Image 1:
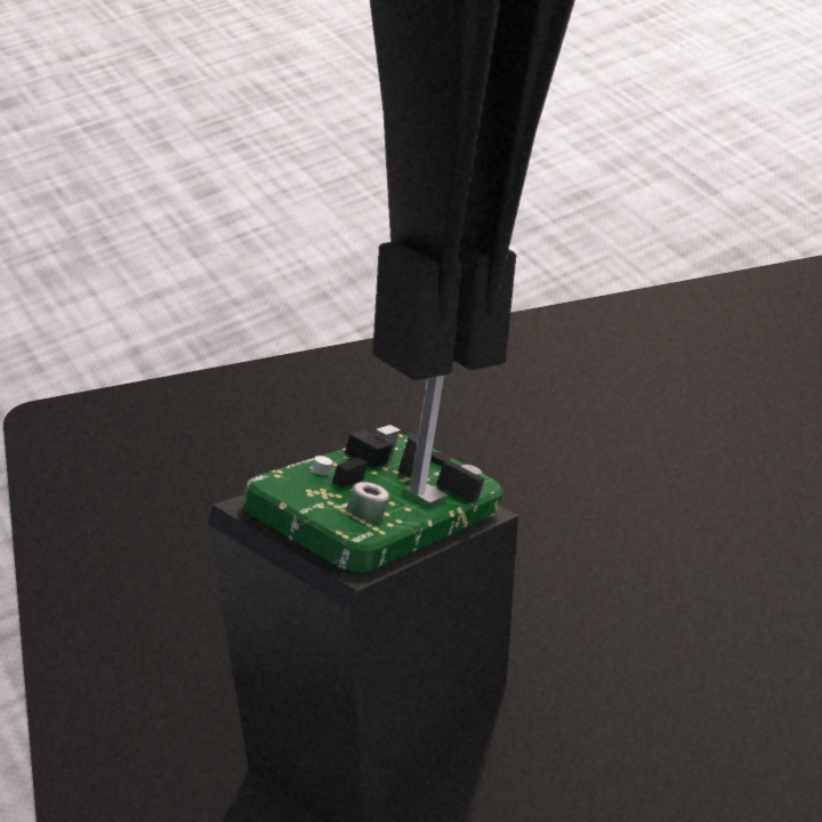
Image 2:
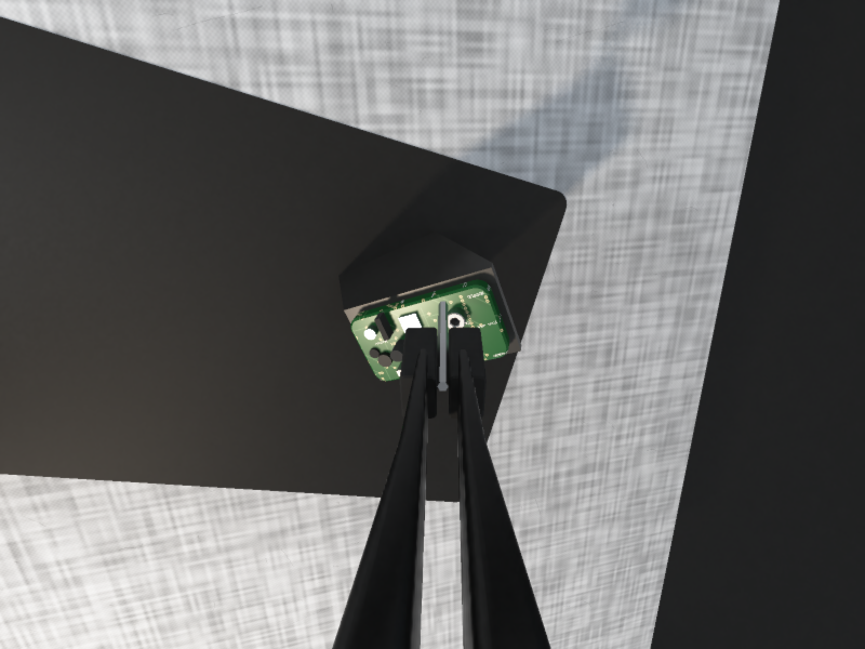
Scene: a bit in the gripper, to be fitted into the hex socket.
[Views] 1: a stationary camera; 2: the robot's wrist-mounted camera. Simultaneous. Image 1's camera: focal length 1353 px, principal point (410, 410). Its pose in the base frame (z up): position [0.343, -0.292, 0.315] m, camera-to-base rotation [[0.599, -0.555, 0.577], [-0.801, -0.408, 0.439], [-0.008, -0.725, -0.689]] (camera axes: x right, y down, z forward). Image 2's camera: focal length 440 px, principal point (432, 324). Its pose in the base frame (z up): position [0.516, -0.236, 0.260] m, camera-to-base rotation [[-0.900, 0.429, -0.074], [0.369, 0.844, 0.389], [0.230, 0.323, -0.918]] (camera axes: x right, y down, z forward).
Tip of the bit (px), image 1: (417, 492)

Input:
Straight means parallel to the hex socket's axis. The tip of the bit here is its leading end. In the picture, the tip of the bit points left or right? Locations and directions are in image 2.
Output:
left

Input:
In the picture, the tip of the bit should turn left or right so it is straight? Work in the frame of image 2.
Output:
right
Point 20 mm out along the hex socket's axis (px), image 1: (396, 405)
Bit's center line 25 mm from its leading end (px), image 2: (443, 337)
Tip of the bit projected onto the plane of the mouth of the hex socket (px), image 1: (410, 512)
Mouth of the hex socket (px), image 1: (371, 490)
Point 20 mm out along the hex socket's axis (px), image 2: (445, 349)
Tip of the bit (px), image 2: (443, 304)
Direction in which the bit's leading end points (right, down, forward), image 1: [-0.13, 0.87, 0.48]

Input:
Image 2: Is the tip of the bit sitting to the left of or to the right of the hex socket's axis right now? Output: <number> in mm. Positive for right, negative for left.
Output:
-6.7

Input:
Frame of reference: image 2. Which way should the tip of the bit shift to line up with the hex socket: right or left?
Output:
Right
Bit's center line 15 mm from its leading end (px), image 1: (427, 430)

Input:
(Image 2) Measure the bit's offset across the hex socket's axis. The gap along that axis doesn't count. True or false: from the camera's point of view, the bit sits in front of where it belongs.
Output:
True

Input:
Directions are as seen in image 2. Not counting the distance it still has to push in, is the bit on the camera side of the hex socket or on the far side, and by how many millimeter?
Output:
On the camera side, 8.1 mm.

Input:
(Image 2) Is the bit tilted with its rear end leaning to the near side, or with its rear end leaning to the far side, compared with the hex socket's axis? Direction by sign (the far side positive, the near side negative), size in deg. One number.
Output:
-5.4

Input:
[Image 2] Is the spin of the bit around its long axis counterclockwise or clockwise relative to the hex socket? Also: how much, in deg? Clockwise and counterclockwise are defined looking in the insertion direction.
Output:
Hard to tell from this view: somewhere between 37.0° clockwise and 6.0° clockwise. A closer look or another angle would help.
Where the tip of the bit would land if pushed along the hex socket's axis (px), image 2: (445, 299)
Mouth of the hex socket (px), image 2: (454, 322)
